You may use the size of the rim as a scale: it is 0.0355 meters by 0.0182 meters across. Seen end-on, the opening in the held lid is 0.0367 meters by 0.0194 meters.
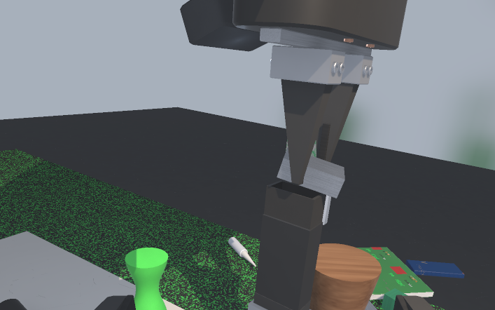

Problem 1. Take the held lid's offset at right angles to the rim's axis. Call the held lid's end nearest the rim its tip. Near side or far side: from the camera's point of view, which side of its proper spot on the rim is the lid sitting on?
Far side

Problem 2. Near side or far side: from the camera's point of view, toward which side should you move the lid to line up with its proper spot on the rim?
Near side

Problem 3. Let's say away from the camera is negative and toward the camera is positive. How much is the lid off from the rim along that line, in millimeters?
-3.2 mm

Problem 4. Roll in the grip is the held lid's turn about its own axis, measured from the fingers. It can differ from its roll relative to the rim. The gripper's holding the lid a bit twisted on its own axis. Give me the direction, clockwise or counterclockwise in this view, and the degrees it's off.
Counterclockwise, 25°

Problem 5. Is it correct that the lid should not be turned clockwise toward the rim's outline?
No

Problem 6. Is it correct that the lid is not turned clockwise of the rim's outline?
Yes

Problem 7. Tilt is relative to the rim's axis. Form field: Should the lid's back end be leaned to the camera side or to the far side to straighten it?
The back end should be leaned 5° to the far side.

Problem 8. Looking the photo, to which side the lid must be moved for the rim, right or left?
Left

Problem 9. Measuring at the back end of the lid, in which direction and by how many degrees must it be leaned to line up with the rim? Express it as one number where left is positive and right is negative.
+12°

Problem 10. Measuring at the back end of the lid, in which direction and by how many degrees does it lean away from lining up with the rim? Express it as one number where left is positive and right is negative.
-12°
